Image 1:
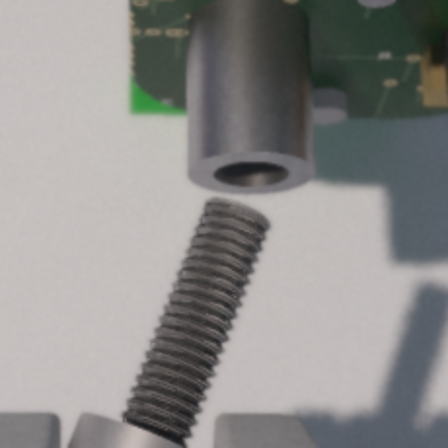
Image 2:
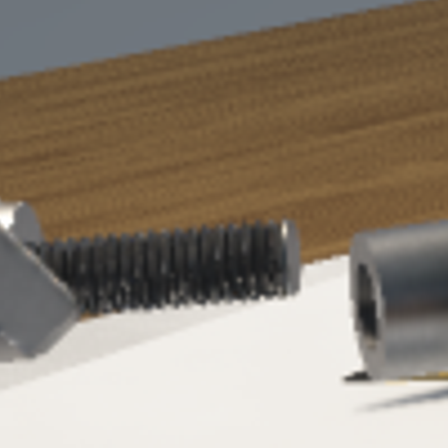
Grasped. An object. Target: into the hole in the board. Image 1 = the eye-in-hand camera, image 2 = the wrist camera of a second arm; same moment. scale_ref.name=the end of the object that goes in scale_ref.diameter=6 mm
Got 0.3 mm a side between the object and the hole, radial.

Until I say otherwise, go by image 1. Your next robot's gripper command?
Swing the object's tail end 21 deg to the right, pivoting on its leading end. Shift the object 1 mm to the right and 4 mm away from the viewer. Then slide it straight in.
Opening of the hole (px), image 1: x=251, y=174
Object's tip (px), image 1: x=238, y=212
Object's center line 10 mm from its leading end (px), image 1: x=194, y=328
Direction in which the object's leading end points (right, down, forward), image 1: [0.35, -0.83, 0.43]
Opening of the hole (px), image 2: x=366, y=307
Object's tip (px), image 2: x=294, y=258
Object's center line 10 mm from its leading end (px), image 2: x=155, y=270
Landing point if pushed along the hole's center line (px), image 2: x=358, y=248
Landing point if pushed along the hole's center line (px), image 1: x=238, y=157
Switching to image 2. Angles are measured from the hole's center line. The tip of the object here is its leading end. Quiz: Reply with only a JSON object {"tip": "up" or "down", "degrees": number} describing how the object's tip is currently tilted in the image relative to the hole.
{"tip": "down", "degrees": 4}
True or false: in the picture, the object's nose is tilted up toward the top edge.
False
